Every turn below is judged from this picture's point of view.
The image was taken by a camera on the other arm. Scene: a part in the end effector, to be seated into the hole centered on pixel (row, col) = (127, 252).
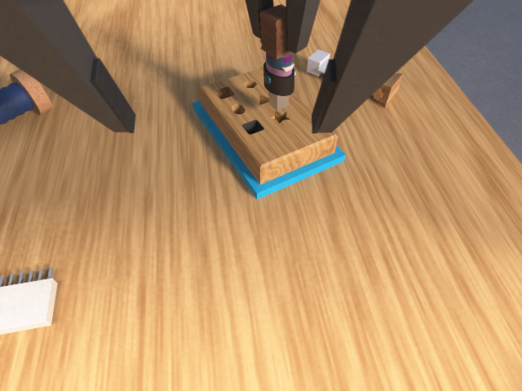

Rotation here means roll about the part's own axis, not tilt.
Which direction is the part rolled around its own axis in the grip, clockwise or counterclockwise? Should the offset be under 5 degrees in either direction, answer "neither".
clockwise
